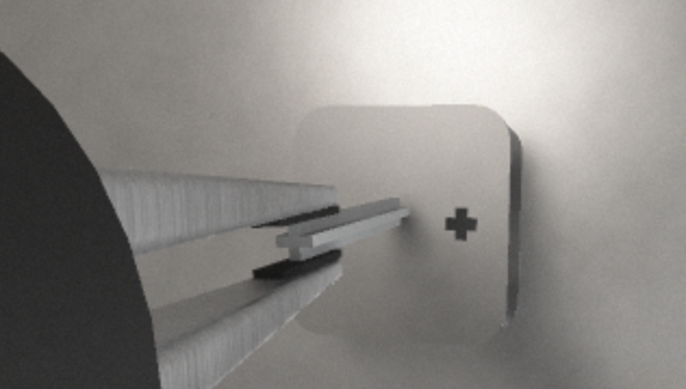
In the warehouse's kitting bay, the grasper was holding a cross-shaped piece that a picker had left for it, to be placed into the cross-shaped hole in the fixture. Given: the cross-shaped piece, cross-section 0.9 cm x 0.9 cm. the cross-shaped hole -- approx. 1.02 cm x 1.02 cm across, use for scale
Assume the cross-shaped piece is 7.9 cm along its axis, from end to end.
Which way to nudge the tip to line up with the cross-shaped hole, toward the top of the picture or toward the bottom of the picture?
down

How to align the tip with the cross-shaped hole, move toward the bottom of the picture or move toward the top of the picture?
down

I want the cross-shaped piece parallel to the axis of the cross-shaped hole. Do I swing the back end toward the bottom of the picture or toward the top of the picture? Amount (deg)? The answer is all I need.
6° up

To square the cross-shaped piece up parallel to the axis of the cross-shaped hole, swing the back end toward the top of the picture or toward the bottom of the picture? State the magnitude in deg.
6° up

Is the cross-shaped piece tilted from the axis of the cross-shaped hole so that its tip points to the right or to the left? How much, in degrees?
2° right

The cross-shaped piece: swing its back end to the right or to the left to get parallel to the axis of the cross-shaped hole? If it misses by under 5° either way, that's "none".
none
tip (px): [395, 211]
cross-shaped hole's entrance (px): [460, 224]
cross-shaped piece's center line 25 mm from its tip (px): [371, 218]
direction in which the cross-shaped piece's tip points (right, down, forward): [0.32, -0.05, 0.95]
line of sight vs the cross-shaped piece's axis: 18°
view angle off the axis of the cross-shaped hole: 10°

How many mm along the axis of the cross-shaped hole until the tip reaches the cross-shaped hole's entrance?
Hard to tell when looking along the axis: roughly 0 to 9 mm. A side view would settle it.
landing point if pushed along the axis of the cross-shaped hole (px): [400, 211]
